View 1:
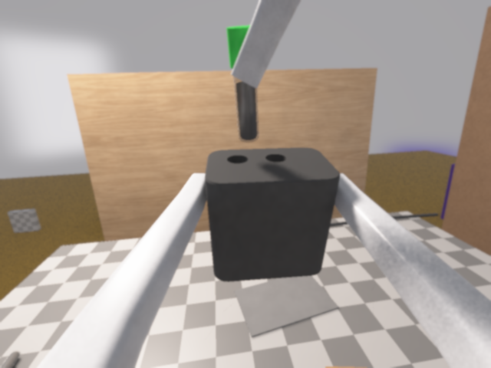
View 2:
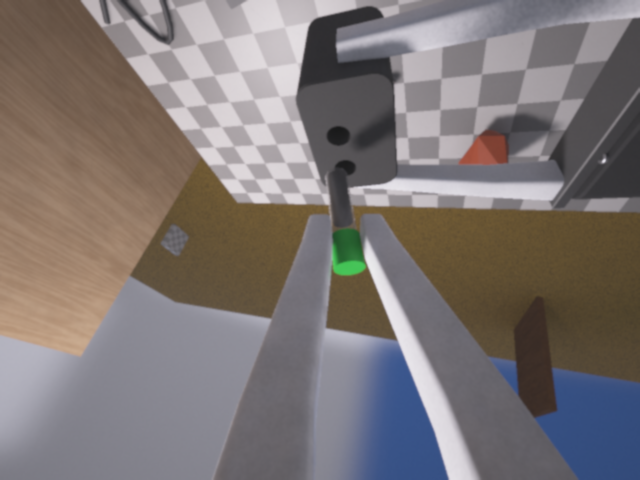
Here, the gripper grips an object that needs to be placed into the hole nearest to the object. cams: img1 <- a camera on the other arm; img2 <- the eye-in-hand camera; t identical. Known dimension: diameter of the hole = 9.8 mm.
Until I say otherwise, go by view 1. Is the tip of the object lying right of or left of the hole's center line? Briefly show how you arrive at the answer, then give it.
Tip at [248, 138], hole at [237, 159]
Gap along the axis ≈ 8.8 mm
Pushed straight in, it lands at [248, 156]
Its miss has a component of 11.3 px right
Scale that way ≈ 2.15 px/mm
Offset = 11.3 / 2.15 = 5.3 mm
Answer: Right
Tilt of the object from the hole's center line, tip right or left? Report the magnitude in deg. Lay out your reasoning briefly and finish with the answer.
Tip at [248, 138]
30 mm back along its center line: [244, 67]
If it were straight, that would be at [249, 66]
The difference has a component of 4.7 px left
At about 2.56 px/mm, that's 4.7 / 2.56 = 1.8 mm
Its tail end leans asin(1.8 / 30) = 3° that way, so its tip points right
Answer: 3° right
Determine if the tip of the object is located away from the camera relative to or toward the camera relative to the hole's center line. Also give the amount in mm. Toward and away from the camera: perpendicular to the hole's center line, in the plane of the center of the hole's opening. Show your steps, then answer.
View 1: tip at [248, 138], hole at [237, 159]
View 2: tip at [336, 174], hole at [345, 168]
Let g be the gap along the axis, d the offset away from view 1's camera, and s the offset to the right in view 1
s ≈ 5.2 mm
In view 1 it looks 9.4 mm out along the axis: 0.92 g + 0.4 d - 0.01 s = 9.4
In view 2 it looks -3.9 mm across the axis (right is positive): -0.99 d - 0.1 s = -3.9
Solving: g = 8.8 mm, d = 3.4 mm
Answer: 3.4 mm away
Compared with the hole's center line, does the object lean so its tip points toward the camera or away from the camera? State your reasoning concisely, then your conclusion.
If it were straight, the object would be seen about 71° from end-on
It's seen about 64° from end-on
Its tail end leans 71 - 64 = 7° toward the camera, so its tip points away from the camera
Answer: Away
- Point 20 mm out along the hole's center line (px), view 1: [236, 115]
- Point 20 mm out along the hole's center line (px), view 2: [345, 202]
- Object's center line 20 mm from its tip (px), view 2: [341, 213]
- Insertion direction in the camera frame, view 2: [0.05, -0.82, 0.57]
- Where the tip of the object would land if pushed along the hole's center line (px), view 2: [336, 160]
